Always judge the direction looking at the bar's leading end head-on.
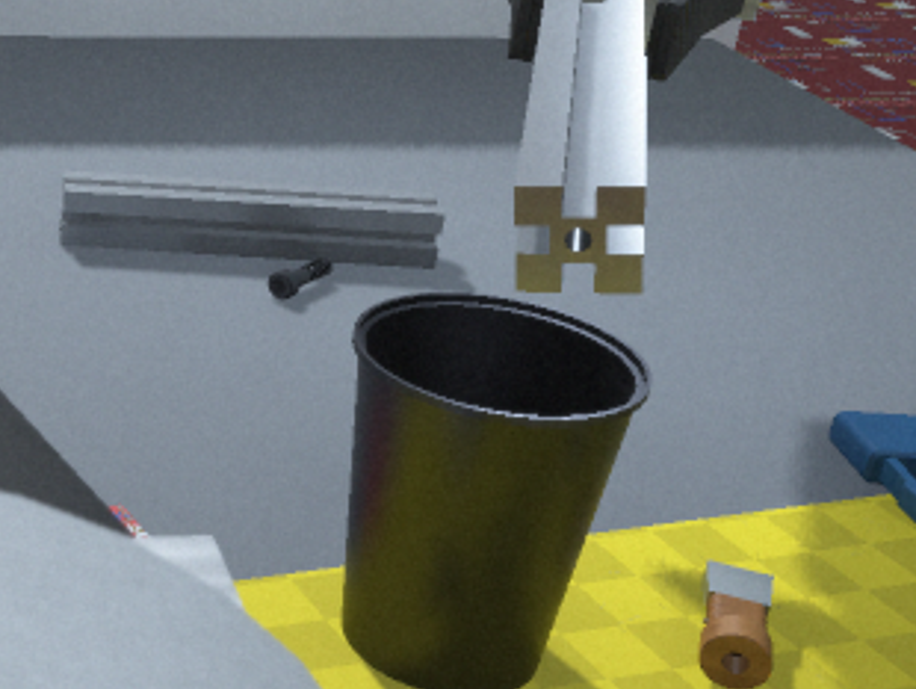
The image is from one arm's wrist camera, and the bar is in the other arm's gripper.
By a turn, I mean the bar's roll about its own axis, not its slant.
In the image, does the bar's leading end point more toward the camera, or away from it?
toward

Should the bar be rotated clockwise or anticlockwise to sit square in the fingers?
clockwise
